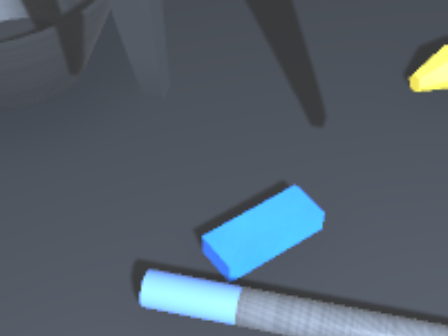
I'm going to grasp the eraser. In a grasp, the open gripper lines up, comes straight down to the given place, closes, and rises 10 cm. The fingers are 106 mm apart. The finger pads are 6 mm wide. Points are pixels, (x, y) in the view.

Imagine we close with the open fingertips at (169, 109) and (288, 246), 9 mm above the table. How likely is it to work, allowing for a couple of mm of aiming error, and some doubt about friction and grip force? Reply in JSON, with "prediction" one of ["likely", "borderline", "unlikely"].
{"prediction": "borderline"}
